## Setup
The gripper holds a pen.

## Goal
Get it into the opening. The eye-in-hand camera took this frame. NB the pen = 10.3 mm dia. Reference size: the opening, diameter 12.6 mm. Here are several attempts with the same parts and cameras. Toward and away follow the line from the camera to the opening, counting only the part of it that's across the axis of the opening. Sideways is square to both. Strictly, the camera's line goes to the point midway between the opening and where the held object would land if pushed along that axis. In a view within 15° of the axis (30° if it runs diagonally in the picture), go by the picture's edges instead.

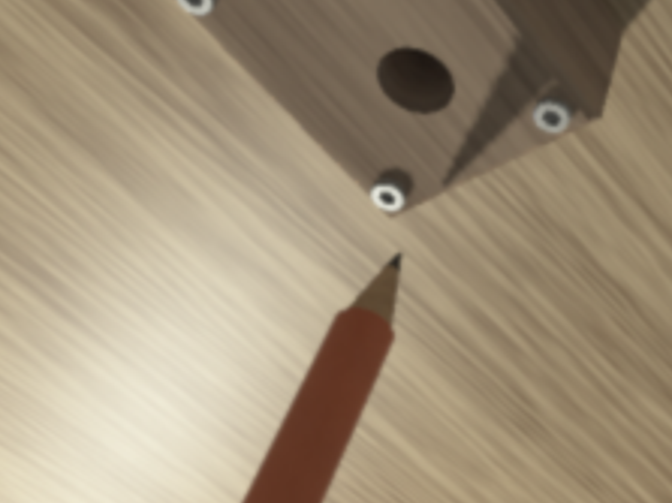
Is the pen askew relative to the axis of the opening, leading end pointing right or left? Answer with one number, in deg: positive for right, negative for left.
1.9
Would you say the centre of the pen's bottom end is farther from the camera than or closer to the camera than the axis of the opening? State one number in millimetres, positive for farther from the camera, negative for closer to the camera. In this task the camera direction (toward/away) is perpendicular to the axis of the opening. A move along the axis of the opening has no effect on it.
30.9
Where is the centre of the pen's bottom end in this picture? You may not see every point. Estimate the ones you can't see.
(399, 254)

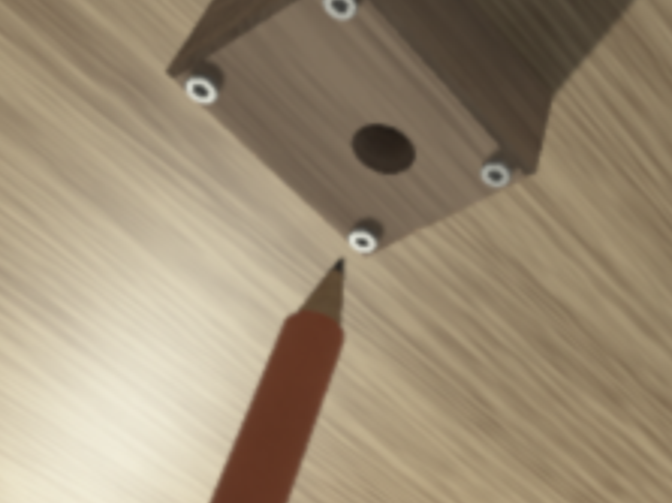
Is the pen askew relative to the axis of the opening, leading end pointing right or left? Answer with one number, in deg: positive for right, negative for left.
0.0
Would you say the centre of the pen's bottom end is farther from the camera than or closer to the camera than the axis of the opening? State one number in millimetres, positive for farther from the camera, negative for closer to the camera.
0.0
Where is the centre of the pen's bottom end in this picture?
(341, 259)

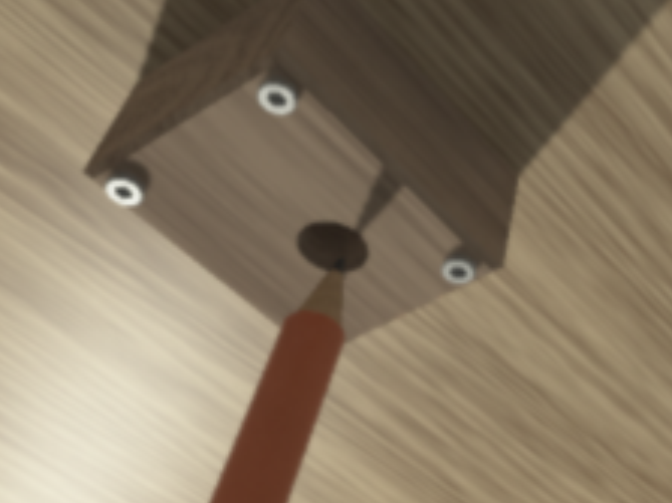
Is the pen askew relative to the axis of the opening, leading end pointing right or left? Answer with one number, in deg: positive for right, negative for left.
2.2
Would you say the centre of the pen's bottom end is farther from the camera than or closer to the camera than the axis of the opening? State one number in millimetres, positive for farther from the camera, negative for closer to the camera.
0.1
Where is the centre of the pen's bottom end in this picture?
(341, 259)

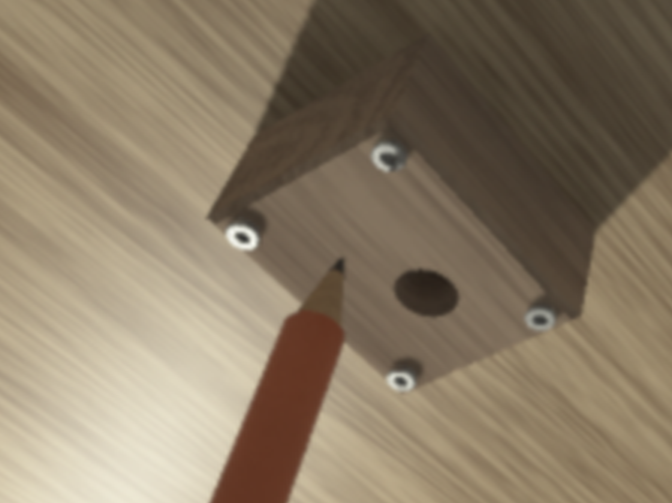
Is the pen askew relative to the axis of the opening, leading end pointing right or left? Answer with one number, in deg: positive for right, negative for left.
-1.3
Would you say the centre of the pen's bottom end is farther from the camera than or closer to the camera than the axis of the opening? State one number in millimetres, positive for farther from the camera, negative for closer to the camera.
-10.5
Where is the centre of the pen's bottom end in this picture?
(341, 259)
